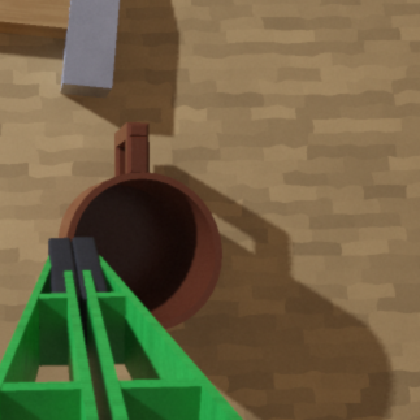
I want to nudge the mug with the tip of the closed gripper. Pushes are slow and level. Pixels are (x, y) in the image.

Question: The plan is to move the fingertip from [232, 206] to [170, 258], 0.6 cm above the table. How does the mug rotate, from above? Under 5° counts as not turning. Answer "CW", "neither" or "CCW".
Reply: CW
